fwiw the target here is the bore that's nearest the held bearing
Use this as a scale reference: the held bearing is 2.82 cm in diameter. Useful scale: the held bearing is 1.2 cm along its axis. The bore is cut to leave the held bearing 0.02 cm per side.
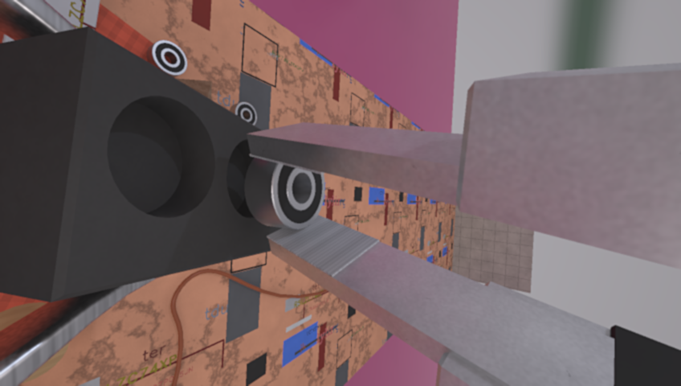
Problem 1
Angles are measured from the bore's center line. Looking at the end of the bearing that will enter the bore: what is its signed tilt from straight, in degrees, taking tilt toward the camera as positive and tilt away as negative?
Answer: -15°
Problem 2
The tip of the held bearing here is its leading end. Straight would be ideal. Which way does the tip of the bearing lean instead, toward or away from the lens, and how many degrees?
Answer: Away from the lens, 15°
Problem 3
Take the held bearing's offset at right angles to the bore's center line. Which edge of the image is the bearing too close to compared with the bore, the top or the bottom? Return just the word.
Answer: bottom
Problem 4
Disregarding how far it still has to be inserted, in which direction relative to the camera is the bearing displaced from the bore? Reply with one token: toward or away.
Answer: away
